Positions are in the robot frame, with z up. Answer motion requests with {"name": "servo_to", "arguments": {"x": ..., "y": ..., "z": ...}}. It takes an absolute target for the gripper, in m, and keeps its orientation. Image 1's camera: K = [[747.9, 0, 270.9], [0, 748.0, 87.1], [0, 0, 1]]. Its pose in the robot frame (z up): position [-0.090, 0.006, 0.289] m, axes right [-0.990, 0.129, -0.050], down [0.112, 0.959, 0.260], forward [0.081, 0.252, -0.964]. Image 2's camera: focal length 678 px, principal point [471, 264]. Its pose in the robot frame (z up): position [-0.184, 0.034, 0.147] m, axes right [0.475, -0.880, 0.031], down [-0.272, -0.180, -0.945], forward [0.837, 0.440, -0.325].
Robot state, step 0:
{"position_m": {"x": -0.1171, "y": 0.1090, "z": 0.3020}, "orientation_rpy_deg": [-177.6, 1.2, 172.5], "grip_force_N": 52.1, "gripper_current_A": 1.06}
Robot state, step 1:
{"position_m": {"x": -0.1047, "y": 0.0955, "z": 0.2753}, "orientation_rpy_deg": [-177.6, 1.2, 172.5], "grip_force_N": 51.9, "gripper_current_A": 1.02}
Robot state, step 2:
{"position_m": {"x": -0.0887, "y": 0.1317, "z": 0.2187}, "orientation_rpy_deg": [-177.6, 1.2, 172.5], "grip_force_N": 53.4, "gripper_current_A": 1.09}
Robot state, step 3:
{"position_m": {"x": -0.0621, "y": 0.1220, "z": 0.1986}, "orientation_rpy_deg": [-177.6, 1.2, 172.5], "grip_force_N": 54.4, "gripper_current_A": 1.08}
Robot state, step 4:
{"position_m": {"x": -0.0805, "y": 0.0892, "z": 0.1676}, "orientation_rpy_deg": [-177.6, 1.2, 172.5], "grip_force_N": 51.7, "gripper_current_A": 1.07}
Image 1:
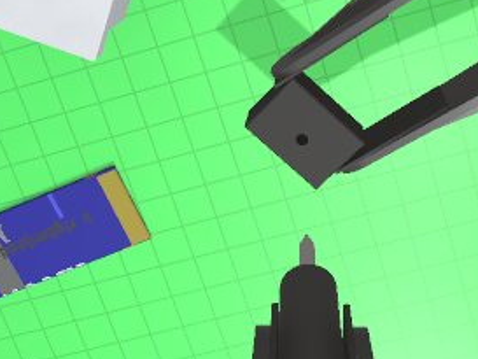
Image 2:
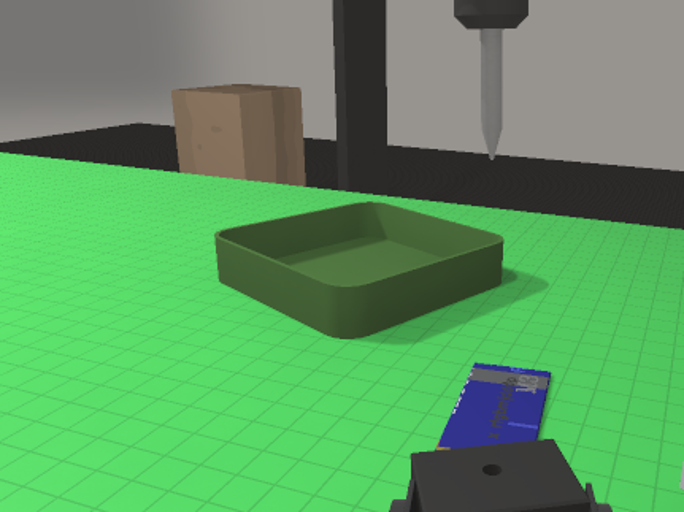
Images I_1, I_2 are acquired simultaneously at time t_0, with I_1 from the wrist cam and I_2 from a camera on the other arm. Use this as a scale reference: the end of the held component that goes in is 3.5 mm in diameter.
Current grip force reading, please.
51.7 N

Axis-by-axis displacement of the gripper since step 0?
{"x": 0.0366, "y": -0.0198, "z": -0.1344}

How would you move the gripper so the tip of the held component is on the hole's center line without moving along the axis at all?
{"name": "servo_to", "arguments": {"x": -0.0775, "y": 0.0893, "z": 0.1675}}
